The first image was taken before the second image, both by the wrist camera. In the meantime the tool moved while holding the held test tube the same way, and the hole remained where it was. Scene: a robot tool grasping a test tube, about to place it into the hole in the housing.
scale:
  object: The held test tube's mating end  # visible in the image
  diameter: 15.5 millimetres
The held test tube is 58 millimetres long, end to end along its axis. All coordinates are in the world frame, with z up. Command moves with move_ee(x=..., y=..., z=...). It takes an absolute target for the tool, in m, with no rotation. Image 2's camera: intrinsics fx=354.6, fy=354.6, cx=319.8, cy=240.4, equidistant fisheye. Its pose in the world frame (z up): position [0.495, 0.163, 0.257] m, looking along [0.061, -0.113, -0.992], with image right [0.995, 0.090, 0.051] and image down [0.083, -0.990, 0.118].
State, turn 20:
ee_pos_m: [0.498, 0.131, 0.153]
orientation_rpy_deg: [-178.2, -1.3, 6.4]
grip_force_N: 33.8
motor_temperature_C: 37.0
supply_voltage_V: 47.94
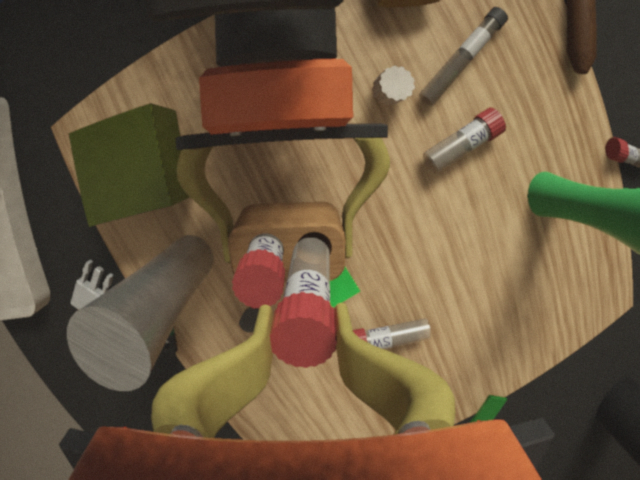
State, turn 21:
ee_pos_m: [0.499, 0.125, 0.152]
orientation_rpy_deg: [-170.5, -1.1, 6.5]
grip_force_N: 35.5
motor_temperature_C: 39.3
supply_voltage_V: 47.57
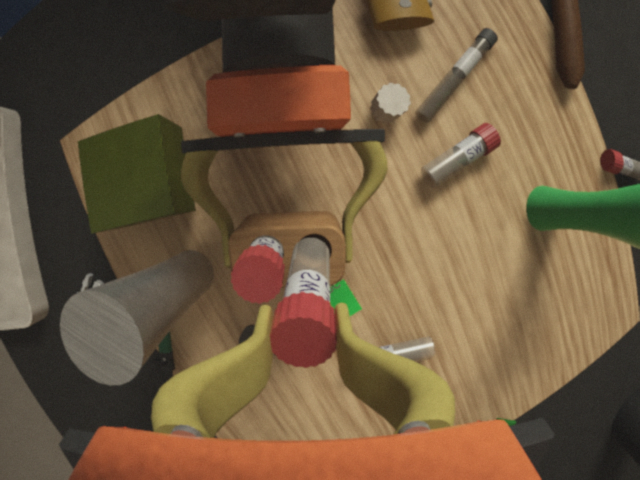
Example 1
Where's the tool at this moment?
[0.499, 0.125, 0.152]
